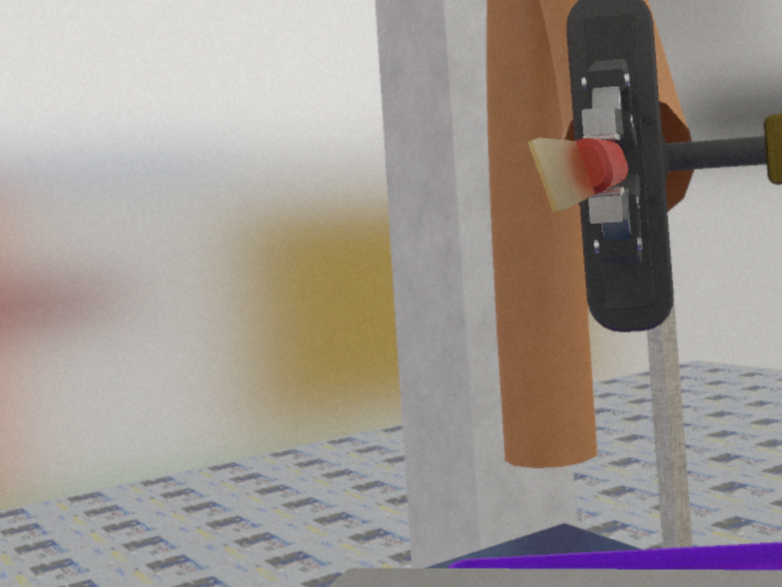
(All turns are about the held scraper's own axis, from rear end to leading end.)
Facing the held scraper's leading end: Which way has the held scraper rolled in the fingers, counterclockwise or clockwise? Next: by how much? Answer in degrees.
counterclockwise, 16°
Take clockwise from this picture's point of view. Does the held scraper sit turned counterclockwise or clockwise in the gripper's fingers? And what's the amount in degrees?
counterclockwise, 16°
